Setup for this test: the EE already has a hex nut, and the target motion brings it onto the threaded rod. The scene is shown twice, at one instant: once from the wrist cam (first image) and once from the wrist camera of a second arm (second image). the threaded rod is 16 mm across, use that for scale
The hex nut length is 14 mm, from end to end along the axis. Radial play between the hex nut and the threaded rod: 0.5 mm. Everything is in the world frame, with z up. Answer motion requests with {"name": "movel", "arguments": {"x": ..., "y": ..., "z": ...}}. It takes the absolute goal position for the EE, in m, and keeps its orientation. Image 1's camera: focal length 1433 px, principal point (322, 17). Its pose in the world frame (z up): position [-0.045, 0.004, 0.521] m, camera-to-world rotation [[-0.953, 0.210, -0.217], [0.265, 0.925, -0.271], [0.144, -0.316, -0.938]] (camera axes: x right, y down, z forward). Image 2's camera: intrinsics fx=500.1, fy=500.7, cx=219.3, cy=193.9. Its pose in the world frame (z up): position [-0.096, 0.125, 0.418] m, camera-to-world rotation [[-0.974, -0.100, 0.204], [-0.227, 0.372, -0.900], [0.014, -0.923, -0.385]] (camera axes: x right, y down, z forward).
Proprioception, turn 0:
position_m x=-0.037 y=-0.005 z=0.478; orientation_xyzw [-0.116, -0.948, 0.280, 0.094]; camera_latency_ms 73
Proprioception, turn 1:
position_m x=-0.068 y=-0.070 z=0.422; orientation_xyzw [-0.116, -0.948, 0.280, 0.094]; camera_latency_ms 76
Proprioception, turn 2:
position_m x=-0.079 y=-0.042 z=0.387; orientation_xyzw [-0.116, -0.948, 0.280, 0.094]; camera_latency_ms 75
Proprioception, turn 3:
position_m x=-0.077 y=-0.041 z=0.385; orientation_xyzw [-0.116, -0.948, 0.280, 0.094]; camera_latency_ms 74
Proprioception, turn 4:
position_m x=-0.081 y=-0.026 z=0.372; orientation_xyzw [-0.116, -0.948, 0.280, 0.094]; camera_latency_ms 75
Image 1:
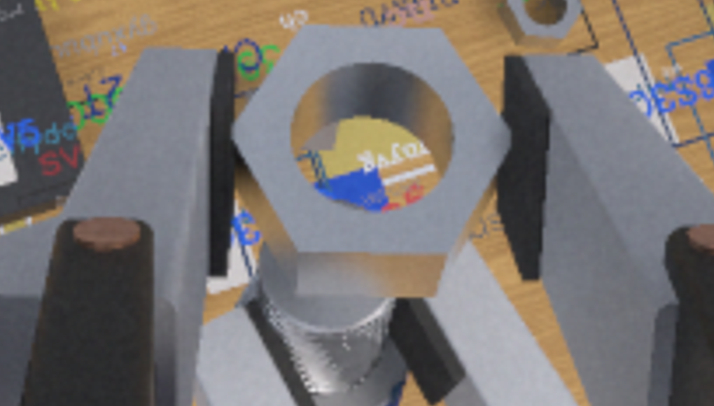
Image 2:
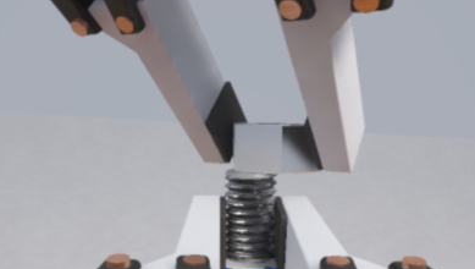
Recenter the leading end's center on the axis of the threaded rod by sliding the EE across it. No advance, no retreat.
{"name": "movel", "arguments": {"x": -0.075, "y": -0.019, "z": 0.373}}
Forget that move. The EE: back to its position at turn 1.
{"name": "movel", "arguments": {"x": -0.068, "y": -0.070, "z": 0.422}}
